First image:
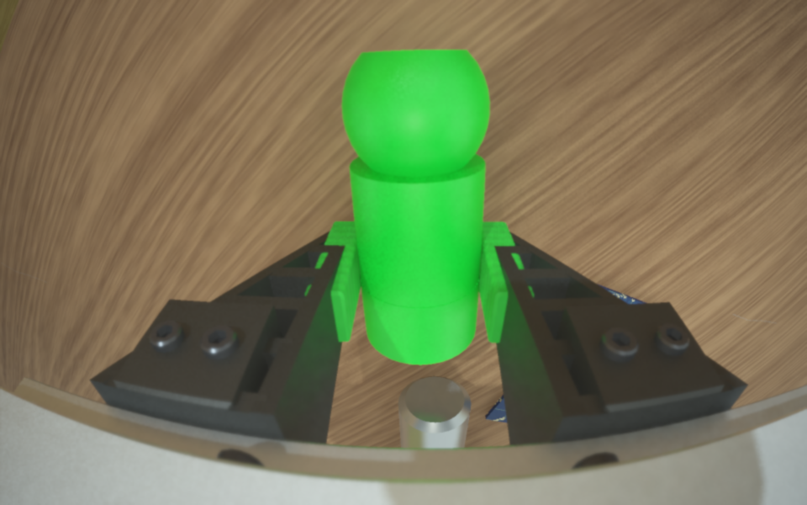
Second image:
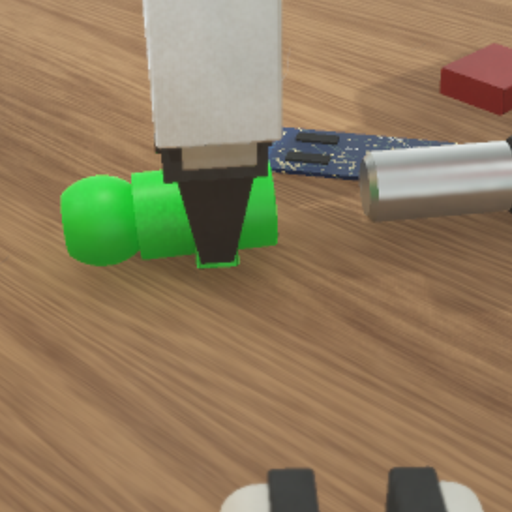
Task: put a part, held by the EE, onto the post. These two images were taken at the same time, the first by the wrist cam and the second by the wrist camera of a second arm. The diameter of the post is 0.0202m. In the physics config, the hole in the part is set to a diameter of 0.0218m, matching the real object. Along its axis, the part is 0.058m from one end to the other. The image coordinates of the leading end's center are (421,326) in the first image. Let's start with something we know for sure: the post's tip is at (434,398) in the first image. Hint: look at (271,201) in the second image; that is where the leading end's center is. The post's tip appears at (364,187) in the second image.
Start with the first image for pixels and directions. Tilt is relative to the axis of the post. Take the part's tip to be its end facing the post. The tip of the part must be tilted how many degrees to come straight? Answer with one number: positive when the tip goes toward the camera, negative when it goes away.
-1.5°

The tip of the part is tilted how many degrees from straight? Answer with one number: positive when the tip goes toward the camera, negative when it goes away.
+1.5°

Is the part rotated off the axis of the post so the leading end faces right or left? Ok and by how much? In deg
1.0° right

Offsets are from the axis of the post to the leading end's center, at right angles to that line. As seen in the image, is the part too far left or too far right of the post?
Too far left

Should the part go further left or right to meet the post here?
right
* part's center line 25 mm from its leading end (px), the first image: (418,226)
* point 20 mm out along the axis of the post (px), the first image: (437,347)
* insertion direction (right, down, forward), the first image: [0.02, 0.86, 0.51]
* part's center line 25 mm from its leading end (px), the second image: (183,211)
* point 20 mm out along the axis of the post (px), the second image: (295,193)
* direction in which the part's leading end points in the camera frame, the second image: [0.99, -0.12, 0.05]
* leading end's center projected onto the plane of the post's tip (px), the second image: (367,193)
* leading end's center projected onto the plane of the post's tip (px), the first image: (420,399)
